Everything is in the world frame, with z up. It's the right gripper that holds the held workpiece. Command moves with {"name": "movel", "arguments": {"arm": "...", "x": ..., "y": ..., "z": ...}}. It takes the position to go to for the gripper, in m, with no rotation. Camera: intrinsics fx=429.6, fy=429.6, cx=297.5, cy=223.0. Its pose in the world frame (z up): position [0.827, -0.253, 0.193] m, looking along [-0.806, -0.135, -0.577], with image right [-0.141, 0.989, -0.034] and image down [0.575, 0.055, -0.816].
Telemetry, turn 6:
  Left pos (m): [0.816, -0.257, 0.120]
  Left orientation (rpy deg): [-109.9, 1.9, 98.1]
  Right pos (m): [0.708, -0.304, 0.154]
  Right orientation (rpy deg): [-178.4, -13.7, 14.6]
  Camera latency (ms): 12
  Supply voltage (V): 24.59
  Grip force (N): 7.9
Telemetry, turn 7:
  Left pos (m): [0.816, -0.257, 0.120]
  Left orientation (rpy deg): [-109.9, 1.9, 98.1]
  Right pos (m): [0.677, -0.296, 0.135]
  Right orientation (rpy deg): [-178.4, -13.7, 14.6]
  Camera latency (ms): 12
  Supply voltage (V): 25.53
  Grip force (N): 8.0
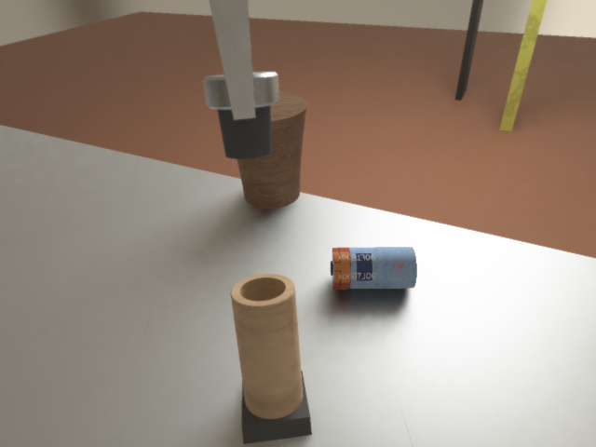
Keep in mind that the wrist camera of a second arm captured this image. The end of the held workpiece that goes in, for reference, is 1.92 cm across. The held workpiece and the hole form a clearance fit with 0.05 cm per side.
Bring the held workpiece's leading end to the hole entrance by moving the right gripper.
{"name": "movel", "arguments": {"arm": "right", "x": 0.690, "y": -0.292, "z": 0.077}}
